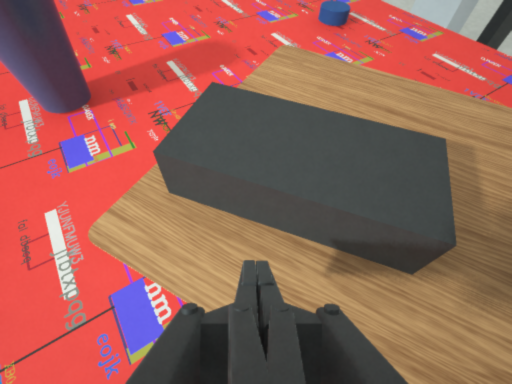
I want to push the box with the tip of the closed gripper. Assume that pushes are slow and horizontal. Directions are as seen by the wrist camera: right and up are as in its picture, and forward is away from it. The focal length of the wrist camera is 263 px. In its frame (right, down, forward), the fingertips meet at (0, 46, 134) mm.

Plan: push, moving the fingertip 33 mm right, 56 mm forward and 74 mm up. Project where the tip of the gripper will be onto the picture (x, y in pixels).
(301, 153)

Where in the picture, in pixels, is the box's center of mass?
(300, 167)

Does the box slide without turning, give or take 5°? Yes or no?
Yes

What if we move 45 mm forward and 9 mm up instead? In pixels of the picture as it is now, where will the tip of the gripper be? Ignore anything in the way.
(255, 246)

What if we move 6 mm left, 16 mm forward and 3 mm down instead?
(244, 278)

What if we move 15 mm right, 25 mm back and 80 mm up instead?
(292, 111)

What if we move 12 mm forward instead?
(255, 275)

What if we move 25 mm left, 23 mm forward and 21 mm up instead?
(212, 234)

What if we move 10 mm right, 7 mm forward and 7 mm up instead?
(274, 264)
